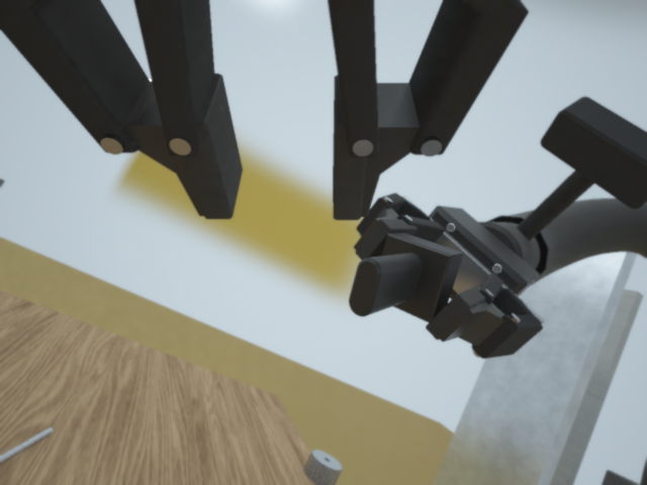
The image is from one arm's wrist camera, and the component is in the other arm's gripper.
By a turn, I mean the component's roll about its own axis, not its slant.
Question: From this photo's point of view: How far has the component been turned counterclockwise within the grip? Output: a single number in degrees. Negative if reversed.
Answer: 24
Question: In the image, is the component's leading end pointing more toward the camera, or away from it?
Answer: toward
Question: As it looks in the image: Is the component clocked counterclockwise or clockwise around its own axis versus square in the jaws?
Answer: counterclockwise
